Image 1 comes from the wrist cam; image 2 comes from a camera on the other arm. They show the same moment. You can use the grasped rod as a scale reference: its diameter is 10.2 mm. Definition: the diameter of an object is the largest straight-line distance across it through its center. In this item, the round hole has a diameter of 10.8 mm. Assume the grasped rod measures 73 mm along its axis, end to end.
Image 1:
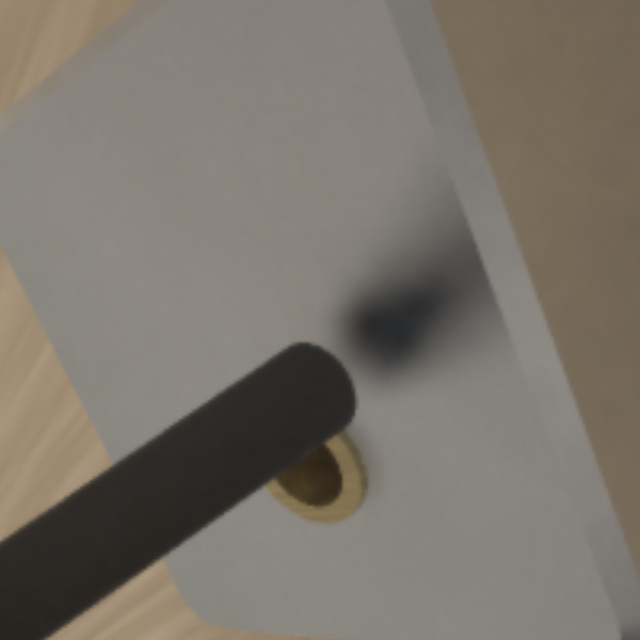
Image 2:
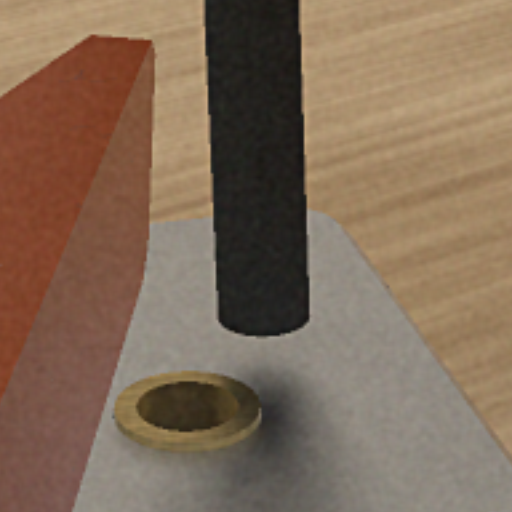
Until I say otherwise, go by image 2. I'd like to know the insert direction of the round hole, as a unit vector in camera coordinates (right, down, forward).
[0.04, 0.96, 0.29]
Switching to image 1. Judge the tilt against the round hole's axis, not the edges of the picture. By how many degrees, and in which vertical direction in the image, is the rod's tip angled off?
2° down
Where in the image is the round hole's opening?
(302, 466)
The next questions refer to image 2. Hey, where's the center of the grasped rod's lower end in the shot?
(263, 316)
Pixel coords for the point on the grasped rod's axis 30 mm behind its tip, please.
(253, 59)
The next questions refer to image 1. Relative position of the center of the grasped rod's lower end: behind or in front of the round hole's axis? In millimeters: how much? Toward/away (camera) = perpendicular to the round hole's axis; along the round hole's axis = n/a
In front, 14.3 mm
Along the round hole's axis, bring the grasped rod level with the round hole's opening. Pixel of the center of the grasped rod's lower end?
(340, 369)
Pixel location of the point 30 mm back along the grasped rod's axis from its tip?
(88, 545)
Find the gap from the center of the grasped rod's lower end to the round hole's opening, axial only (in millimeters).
3.9 mm
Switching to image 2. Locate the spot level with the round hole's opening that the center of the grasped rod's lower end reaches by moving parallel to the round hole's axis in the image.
(264, 348)
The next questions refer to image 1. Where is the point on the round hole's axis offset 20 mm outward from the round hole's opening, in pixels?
(176, 564)
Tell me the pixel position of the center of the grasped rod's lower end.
(314, 389)
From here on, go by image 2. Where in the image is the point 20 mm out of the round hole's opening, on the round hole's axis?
(182, 231)
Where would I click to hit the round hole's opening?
(187, 405)
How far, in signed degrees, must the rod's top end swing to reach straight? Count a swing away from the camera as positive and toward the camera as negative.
-2°
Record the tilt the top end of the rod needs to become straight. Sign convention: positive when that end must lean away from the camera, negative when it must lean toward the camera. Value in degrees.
-2°
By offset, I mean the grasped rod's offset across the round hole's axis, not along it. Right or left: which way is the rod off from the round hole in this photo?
It's off to the right.
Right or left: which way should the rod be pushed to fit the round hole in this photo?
It should be pushed to the left.
